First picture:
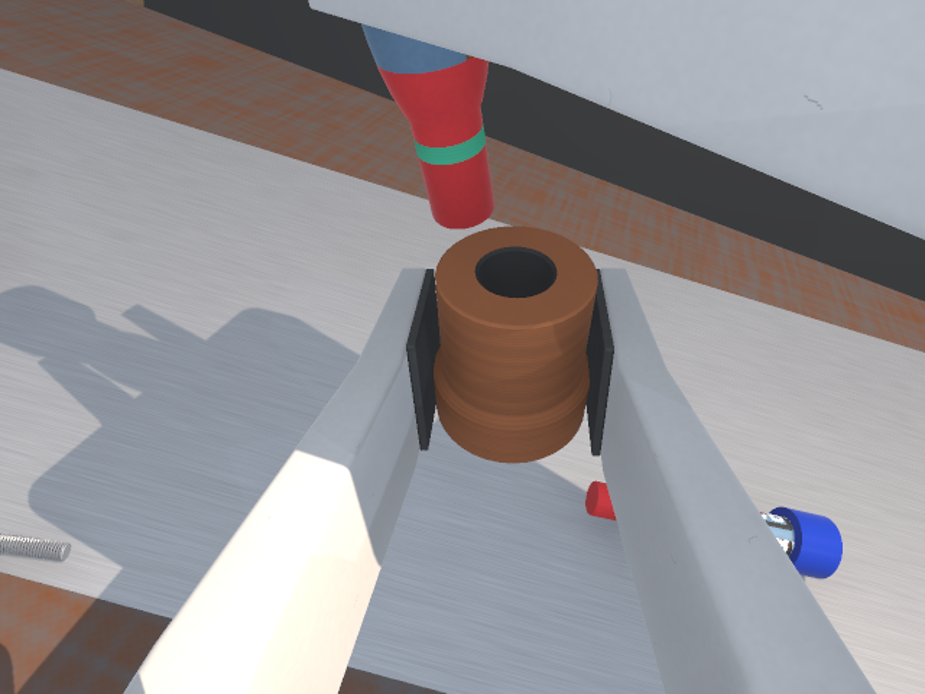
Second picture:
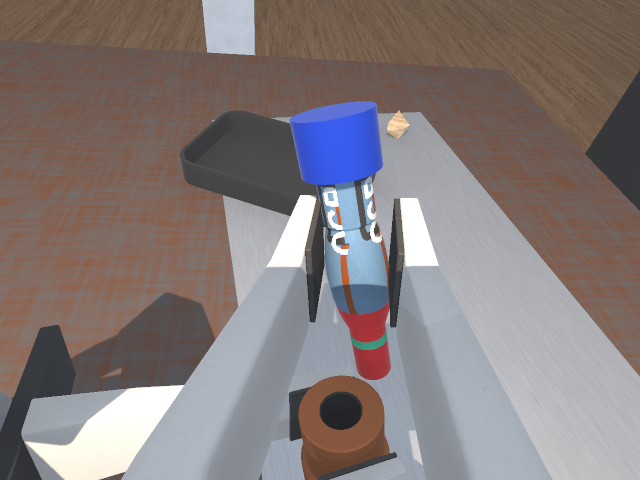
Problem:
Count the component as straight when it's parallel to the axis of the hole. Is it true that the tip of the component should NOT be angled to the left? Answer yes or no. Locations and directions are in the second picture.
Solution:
no
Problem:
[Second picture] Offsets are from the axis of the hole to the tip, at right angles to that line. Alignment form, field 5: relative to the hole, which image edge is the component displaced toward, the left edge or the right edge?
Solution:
Right edge
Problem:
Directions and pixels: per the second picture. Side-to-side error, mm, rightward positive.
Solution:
9.7 mm
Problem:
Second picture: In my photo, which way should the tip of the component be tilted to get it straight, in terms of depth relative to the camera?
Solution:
Away from the camera
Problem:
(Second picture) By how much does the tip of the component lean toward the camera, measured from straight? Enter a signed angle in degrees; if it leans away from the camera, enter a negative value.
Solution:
6°
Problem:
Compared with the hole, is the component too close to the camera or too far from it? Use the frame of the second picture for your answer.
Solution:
Too far
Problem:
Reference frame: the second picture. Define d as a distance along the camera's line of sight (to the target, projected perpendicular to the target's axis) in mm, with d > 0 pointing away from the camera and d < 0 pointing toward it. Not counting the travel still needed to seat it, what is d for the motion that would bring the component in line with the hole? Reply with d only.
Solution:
-12.6
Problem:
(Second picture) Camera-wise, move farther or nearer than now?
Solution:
Nearer
